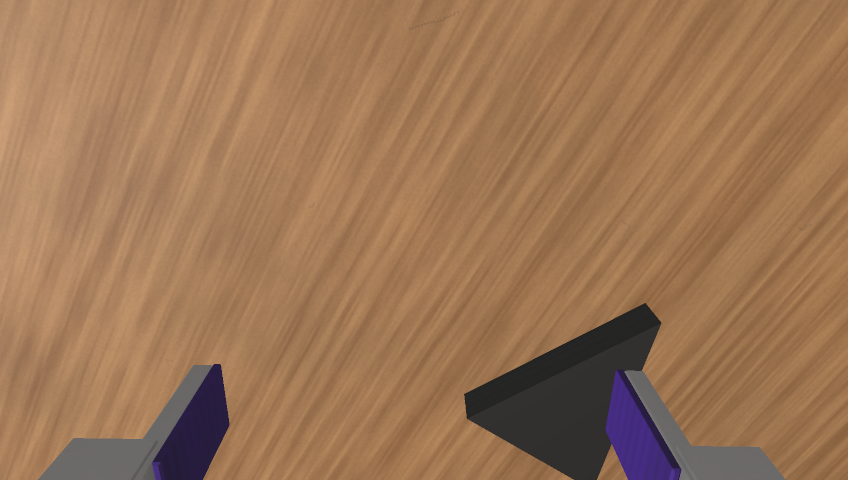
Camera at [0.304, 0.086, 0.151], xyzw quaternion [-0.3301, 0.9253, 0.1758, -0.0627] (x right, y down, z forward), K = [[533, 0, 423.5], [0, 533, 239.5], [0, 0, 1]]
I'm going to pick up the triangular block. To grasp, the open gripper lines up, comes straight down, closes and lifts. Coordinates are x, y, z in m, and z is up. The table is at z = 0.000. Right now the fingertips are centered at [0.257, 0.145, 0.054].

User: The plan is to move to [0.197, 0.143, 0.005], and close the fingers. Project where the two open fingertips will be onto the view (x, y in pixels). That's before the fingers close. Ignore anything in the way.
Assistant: [437, 391] and [693, 395]

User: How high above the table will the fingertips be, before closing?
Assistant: 0.005 m

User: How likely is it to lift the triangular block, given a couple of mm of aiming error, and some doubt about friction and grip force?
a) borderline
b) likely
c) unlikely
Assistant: b

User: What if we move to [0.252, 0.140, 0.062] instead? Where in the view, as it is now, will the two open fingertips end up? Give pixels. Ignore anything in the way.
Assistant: [247, 417] and [659, 422]

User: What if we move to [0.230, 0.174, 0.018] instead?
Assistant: [294, 426] and [568, 430]

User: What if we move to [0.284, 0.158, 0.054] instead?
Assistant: [88, 367] and [481, 372]
